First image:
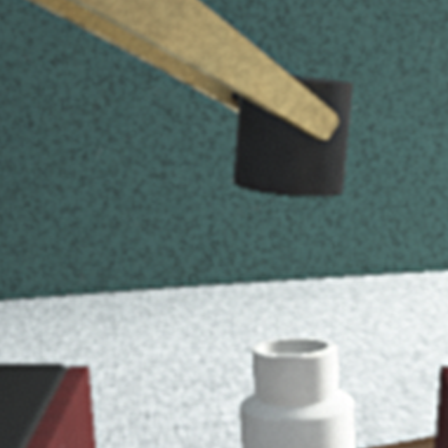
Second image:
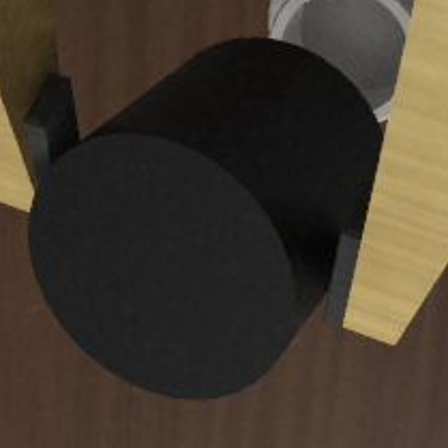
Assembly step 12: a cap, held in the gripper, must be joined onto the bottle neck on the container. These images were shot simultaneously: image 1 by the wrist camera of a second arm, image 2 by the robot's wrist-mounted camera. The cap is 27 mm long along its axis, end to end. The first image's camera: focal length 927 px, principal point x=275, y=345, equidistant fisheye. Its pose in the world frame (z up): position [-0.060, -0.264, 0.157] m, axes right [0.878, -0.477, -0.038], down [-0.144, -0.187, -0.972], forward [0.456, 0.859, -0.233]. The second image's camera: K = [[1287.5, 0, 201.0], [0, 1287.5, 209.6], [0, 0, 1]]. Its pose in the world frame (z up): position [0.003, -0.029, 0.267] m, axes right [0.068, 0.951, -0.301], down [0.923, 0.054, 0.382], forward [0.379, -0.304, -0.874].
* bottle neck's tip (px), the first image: x=294, y=346
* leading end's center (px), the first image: x=287, y=187
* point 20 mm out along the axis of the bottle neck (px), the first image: x=291, y=268
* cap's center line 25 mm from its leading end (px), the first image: x=296, y=85
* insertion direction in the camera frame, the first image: [0.04, 0.97, 0.23]
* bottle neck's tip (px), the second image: x=344, y=54
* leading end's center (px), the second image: x=269, y=157
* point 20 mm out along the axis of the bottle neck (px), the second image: x=310, y=99
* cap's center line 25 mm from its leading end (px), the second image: x=165, y=262
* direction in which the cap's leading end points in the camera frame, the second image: [0.43, -0.42, 0.80]
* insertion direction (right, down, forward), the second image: [0.30, -0.38, 0.87]
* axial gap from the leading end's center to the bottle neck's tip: 40.2 mm
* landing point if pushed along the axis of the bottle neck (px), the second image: x=345, y=54
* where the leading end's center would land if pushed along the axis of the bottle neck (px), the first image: x=293, y=346
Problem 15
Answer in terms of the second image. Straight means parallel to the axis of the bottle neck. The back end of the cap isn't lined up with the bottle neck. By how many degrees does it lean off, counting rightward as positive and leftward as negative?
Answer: -8°
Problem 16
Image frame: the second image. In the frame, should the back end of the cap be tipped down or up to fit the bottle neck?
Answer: up
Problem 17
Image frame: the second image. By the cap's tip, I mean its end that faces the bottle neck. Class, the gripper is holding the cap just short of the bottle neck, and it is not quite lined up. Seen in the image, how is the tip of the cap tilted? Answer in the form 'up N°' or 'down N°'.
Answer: up 4°
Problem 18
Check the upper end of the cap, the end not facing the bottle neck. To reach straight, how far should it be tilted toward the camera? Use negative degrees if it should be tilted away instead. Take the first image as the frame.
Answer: -6°
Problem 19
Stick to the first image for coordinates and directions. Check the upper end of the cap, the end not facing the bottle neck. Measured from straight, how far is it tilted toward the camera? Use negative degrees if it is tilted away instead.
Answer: 6°
